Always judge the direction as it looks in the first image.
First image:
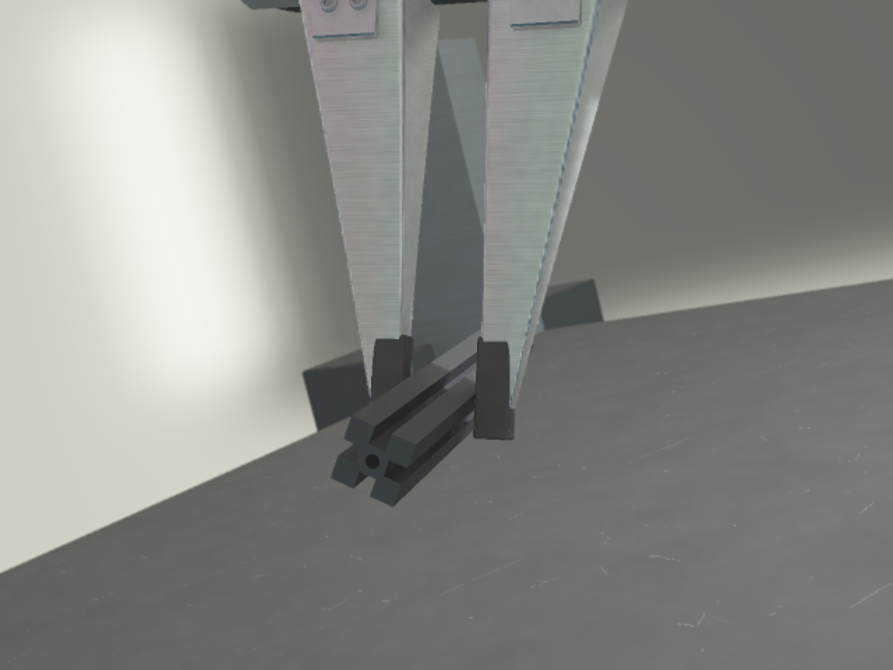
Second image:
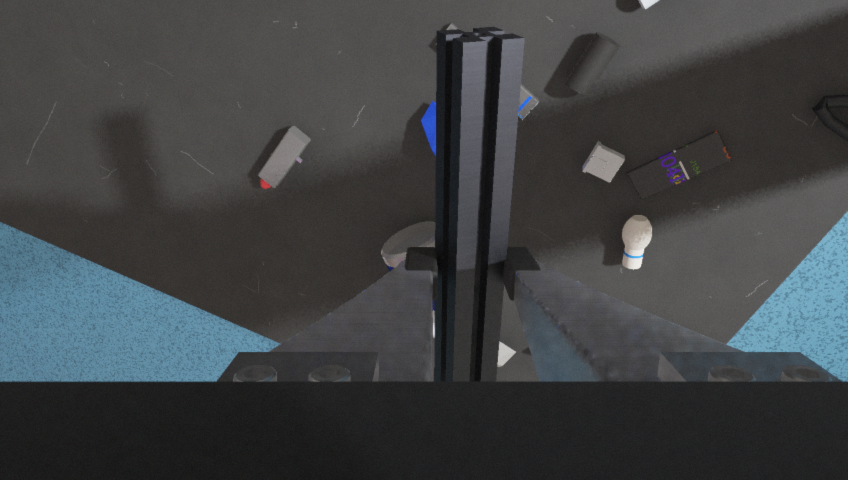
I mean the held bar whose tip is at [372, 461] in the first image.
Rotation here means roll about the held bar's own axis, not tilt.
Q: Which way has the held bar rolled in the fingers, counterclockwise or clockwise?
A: clockwise
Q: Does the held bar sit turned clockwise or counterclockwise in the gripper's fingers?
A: clockwise
